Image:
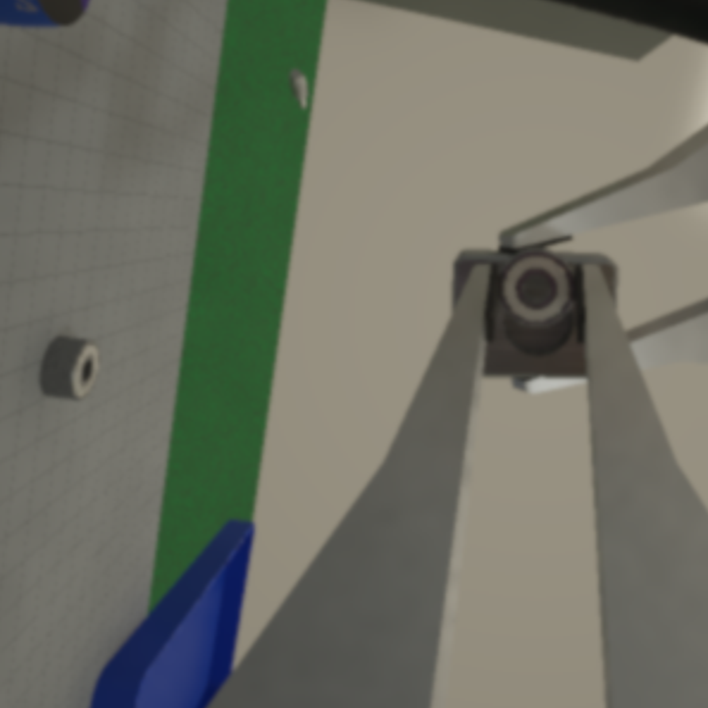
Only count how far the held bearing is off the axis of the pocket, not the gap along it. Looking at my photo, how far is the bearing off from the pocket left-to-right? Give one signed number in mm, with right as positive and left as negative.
-1.0 mm
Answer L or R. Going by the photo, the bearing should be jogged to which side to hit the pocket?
R
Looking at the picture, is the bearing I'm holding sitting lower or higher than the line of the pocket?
higher
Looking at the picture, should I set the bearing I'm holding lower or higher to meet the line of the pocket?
lower
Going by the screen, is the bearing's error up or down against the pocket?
The error is up on the screen.
